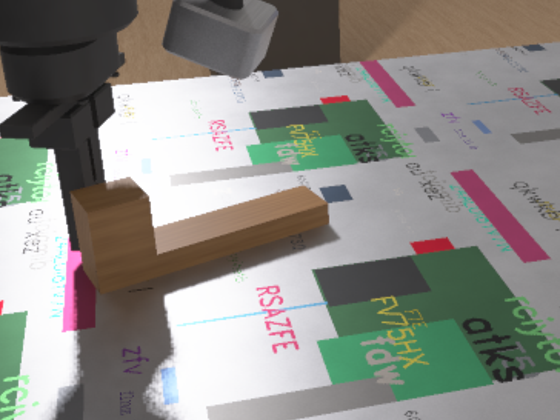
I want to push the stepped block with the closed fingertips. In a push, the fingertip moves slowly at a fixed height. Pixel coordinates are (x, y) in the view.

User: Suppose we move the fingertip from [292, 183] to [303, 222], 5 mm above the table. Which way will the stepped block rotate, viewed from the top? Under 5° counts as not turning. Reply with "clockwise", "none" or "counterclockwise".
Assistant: clockwise
